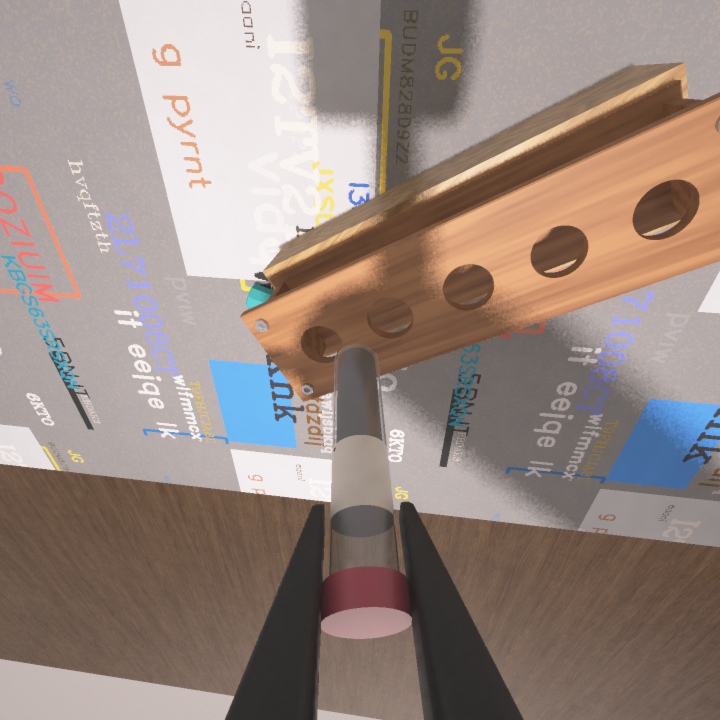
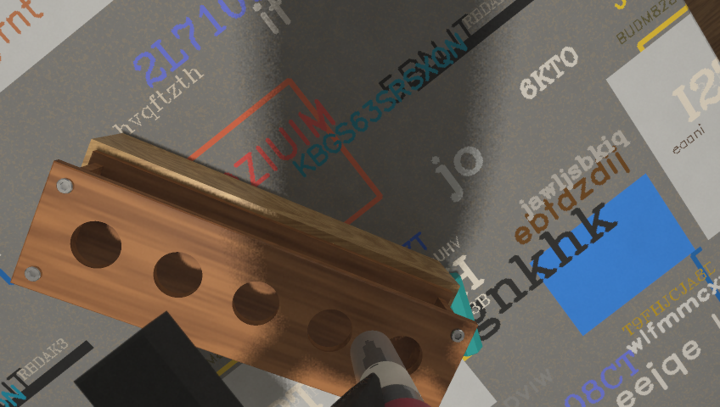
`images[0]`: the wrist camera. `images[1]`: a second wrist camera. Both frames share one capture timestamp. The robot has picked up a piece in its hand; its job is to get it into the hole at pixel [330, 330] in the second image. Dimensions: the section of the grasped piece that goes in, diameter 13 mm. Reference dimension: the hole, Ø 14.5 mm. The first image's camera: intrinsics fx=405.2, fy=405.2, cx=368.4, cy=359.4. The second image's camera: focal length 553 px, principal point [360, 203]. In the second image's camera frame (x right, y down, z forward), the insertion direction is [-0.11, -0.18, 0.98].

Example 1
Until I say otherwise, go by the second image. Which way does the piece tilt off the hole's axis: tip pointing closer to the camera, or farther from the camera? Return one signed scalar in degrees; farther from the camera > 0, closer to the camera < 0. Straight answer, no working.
11

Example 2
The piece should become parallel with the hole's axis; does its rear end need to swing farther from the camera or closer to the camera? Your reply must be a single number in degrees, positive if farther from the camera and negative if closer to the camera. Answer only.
11

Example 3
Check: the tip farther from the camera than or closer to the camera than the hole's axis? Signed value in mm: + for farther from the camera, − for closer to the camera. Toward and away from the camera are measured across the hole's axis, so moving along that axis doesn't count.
4

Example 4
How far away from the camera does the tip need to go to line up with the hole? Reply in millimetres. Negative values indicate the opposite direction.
-4

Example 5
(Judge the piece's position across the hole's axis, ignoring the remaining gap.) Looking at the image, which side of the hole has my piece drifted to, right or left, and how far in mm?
Right, 11 mm
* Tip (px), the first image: [356, 358]
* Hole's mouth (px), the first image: [390, 318]
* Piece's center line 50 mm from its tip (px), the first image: [362, 515]
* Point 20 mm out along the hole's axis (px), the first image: [384, 354]
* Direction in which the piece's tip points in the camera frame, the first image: [-0.05, -0.65, 0.76]
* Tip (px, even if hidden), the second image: [371, 351]
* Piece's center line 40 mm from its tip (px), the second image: [388, 396]
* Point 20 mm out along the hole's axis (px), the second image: [333, 359]
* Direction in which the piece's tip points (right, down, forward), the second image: [-0.08, 0.01, 1.00]
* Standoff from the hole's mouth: 12 mm
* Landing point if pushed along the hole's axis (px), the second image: [366, 335]
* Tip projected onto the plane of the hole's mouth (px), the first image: [361, 338]
